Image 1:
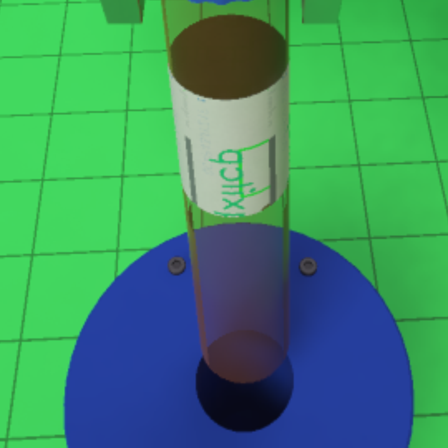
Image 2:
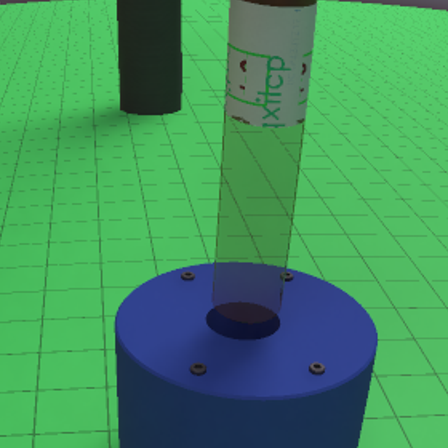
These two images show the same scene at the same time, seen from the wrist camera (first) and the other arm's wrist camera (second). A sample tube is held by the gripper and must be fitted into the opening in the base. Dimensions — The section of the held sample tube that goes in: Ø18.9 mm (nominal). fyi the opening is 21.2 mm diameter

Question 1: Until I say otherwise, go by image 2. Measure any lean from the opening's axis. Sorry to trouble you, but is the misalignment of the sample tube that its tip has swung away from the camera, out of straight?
Yes
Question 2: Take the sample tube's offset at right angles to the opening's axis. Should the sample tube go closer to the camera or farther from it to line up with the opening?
Farther
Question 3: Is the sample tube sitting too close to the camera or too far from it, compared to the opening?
Too close
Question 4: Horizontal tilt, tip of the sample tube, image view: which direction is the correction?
Right
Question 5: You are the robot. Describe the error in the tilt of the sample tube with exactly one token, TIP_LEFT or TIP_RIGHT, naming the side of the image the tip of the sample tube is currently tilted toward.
TIP_LEFT
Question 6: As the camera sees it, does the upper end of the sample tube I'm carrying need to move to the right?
No
